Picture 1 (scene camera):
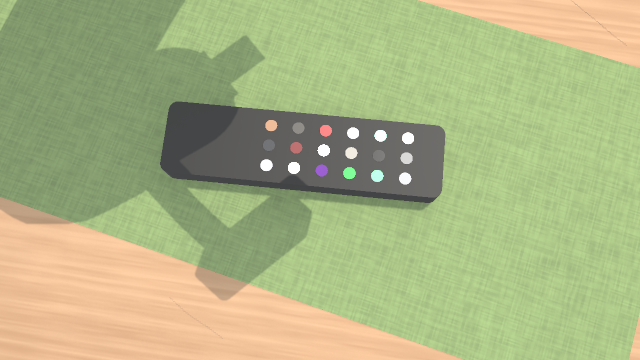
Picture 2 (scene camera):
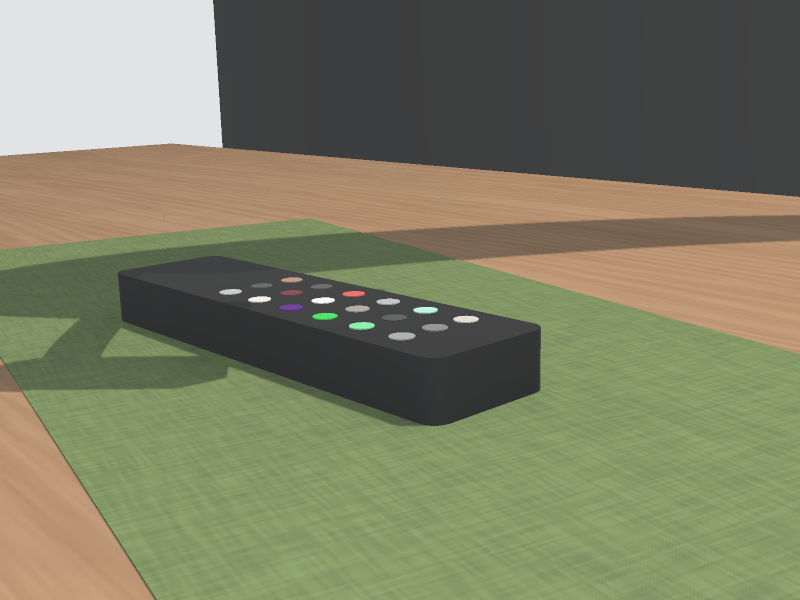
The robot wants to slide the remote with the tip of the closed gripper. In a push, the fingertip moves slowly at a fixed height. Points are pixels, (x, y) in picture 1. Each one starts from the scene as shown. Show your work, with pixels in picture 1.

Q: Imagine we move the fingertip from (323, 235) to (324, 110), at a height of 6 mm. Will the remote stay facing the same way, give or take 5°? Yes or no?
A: Center of mass: (303, 152)
Looking along the push, its line passes 12 mm right of the center of mass.
Pushing on the right turns it counterclockwise.
Answer: No

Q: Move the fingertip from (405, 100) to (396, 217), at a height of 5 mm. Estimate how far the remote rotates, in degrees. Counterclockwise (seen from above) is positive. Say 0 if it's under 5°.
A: Center of mass: (303, 152)
Looking along the push, its line passes 58 mm left of the center of mass.
Pushing on the left turns it clockwise.
Answer: -37

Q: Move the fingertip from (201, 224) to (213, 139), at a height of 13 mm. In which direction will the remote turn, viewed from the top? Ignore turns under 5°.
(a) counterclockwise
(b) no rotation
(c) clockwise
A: Center of mass: (303, 152)
Looking along the push, its line passes 54 mm left of the center of mass.
Pushing on the left turns it clockwise.
Answer: c
